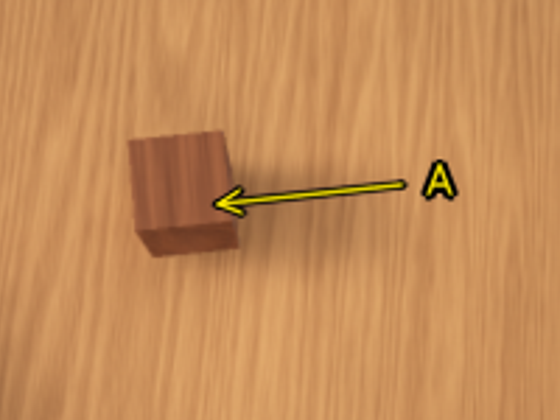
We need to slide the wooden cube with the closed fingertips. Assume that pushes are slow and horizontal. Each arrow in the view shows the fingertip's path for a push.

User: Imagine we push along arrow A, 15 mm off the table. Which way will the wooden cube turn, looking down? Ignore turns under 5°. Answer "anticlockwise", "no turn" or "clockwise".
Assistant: clockwise
